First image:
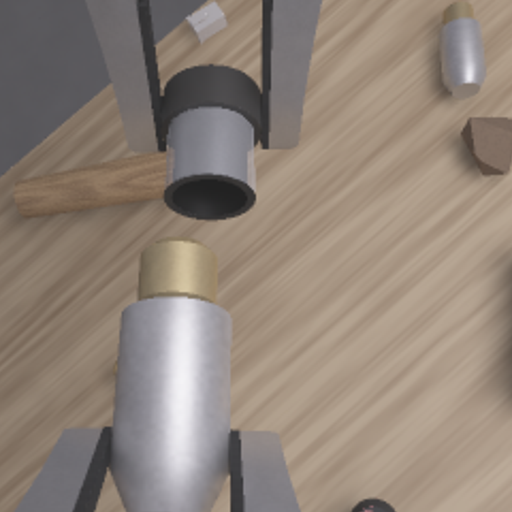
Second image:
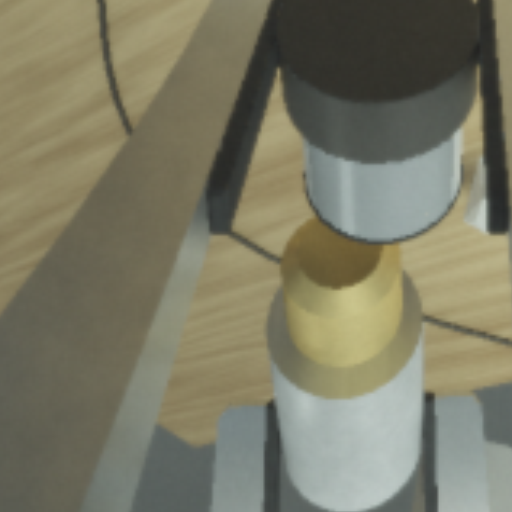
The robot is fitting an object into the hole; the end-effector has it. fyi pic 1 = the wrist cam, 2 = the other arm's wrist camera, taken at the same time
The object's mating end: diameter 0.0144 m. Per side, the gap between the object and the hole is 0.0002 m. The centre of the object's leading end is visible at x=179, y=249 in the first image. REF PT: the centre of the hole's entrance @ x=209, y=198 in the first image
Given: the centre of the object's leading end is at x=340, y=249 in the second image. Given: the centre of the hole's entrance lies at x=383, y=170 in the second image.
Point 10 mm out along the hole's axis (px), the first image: x=208, y=244
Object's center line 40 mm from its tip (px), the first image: x=169, y=466
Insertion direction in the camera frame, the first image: [0.02, -0.94, 0.35]
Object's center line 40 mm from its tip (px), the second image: x=352, y=428
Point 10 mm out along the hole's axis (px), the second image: x=385, y=223
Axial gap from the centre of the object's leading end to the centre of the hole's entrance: 11.9 mm
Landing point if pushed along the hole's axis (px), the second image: x=335, y=187
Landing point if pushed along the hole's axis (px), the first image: x=181, y=193
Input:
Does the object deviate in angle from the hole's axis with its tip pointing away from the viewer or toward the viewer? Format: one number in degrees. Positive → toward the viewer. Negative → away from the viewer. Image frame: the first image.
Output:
-2
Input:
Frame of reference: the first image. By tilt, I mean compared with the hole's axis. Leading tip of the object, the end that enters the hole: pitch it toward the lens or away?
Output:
Toward the lens
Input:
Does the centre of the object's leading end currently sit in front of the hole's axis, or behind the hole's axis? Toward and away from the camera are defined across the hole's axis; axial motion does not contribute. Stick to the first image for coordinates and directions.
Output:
In front
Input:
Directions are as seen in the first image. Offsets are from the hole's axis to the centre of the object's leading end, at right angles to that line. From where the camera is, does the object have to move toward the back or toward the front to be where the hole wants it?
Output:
back
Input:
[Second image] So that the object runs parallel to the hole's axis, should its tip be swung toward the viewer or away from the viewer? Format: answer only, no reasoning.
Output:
Toward
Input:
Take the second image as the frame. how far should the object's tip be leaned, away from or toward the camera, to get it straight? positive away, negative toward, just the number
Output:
-2°
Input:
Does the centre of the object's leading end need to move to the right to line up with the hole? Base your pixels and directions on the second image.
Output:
Yes
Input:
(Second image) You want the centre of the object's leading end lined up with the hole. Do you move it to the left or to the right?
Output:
Right
